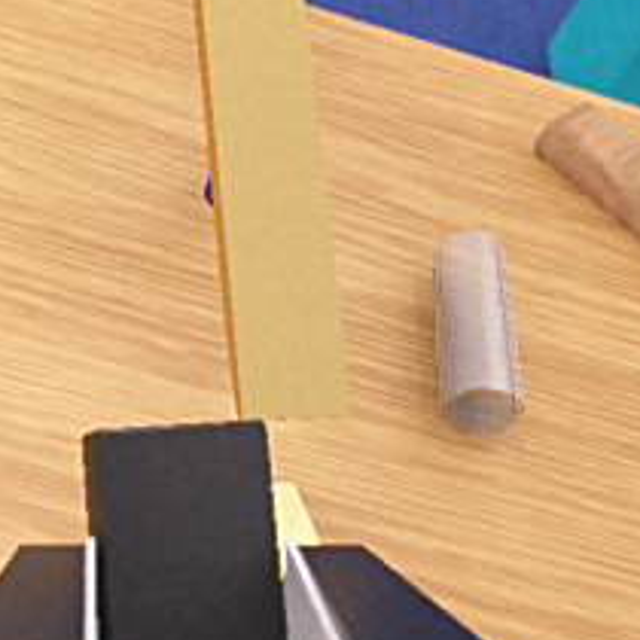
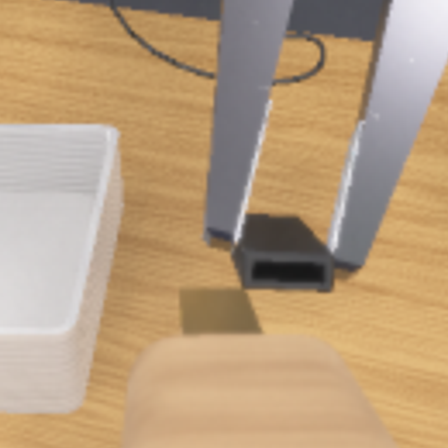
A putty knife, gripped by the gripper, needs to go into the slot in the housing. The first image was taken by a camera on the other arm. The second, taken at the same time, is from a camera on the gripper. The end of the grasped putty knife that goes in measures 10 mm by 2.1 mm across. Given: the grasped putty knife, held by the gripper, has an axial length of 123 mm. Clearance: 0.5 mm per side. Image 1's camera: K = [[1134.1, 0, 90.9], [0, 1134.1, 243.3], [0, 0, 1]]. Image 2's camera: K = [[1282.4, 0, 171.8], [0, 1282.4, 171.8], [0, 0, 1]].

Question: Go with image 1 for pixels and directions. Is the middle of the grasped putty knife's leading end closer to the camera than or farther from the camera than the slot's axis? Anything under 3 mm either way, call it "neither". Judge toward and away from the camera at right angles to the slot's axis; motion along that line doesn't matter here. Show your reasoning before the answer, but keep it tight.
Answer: Tip at (294, 419), slot at (172, 426)
Gap along the axis ≈ 0.2 mm
Pushed straight in, it lands at (294, 420)
Its miss has a component of 4.2 px farther from the camera
Scale that way ≈ 0.6 px/mm
Offset = 4.2 / 0.6 = 7.0 mm
=> Farther
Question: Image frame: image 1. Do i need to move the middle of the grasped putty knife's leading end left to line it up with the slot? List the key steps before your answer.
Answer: Tip at (294, 419), slot at (172, 426)
Gap along the axis ≈ 0.2 mm
Pushed straight in, it lands at (294, 420)
Its miss has a component of 121.7 px right
Scale that way ≈ 12.25 px/mm
Offset = 121.7 / 12.25 = 9.9 mm
=> Yes
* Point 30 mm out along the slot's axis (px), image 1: (142, 71)
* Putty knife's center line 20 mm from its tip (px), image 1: (269, 191)
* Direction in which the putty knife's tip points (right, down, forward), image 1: [0.07, 0.97, -0.21]
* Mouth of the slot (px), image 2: (288, 271)
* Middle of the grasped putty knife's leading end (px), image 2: (210, 291)
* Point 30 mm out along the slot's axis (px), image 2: (312, 309)
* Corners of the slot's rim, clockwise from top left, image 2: (252, 260), (325, 263), (324, 283), (251, 280)
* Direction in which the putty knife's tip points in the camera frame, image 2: [-0.01, -0.08, 1.00]
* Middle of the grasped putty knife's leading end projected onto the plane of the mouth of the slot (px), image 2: (210, 291)
